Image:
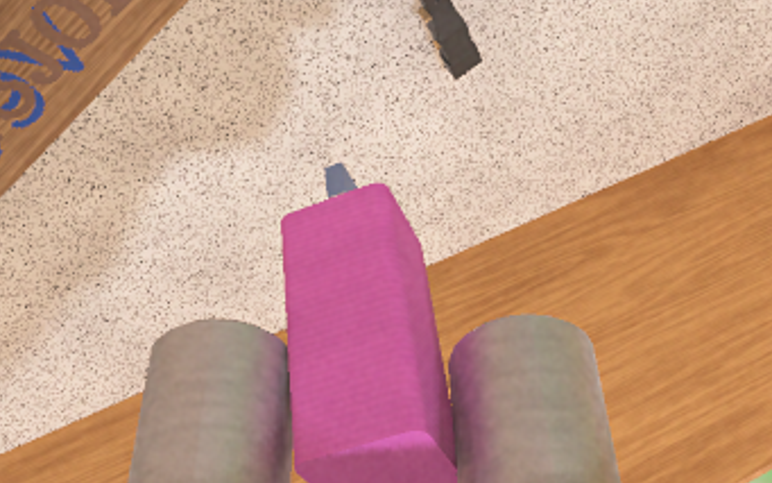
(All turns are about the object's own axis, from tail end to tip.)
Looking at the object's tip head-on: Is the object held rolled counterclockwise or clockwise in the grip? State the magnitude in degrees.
21.6 degrees clockwise
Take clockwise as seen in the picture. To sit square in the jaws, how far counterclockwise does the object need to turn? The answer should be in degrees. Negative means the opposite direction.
-21.6
